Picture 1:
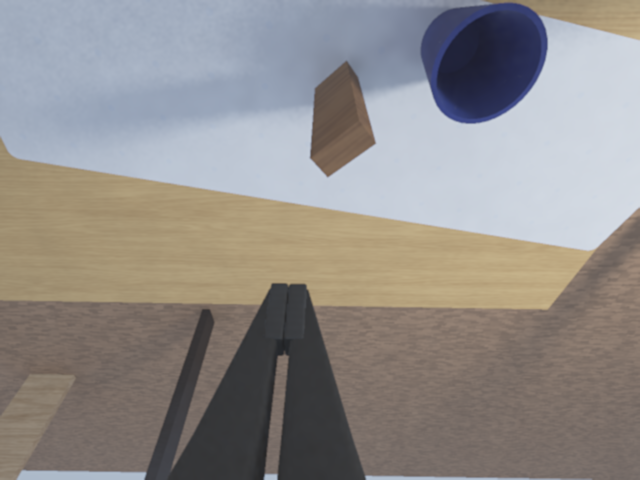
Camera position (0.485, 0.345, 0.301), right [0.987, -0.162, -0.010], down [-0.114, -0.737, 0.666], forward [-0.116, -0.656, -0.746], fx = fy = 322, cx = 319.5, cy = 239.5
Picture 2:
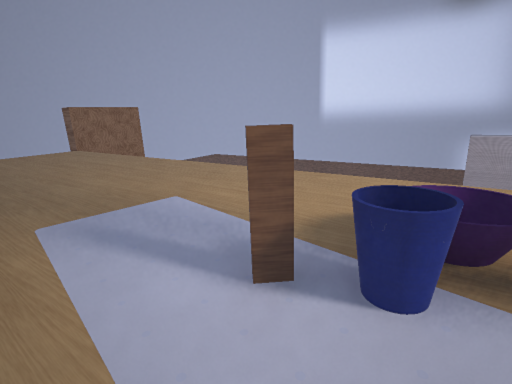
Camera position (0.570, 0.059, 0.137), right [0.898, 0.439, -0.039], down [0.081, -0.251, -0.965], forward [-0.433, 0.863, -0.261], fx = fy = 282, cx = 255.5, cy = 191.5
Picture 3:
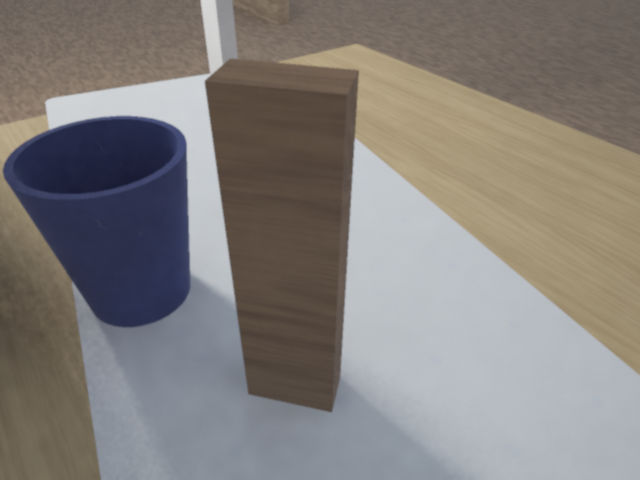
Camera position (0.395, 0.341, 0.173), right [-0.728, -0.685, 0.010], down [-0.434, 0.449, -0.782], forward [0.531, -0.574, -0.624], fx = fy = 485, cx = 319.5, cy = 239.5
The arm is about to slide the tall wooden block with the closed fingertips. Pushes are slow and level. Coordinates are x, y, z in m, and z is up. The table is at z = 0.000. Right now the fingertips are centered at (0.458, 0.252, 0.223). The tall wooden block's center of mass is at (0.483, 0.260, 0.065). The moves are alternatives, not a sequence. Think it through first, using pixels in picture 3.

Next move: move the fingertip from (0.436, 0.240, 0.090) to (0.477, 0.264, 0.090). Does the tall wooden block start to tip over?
Center of mass: (290, 269)
Path: (461, 246) to (291, 220)
The push is 0.090 m up, and the edge of the base is 0.018 m past the center of mass.
Tipping takes table friction over about 0.2, and most tables have more.
Answer: Yes.

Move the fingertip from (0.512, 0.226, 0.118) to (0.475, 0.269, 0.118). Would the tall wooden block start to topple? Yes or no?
Center of mass: (290, 269)
Path: (297, 62) to (280, 140)
The push is 0.118 m up, and the edge of the base is 0.009 m past the center of mass.
Tipping takes table friction over about 0.1, and most tables have more.
Answer: Yes
